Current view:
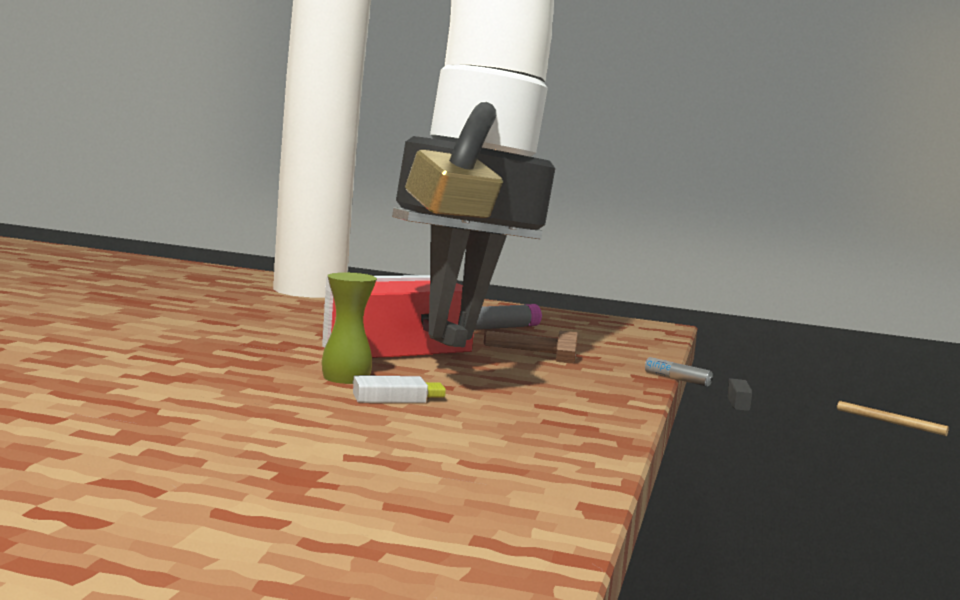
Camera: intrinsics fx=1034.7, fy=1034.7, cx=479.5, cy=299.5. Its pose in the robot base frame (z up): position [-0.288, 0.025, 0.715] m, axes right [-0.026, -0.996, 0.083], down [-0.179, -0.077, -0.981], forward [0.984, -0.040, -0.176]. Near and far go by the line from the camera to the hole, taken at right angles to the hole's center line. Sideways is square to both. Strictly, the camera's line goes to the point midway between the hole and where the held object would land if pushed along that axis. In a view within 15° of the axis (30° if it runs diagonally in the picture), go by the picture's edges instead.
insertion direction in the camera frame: [-0.54, -0.19, 0.82]
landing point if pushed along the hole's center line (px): (423, 323)

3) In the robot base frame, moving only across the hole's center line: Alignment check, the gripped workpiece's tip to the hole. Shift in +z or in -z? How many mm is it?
+z, 2 mm

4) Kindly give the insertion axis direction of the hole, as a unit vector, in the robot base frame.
[0.86, 0.52, 0.00]
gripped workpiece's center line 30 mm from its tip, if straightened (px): (451, 334)
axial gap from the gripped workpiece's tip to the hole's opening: 5 mm

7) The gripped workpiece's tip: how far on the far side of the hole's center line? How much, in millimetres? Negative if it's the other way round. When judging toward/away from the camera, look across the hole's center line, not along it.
-1
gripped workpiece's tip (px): (427, 324)
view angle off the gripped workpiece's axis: 33.1°
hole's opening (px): (426, 319)
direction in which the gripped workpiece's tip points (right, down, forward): [-0.55, -0.19, 0.82]

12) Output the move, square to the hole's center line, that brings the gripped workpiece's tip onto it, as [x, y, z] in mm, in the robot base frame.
[0.9, -1.4, 2.4]
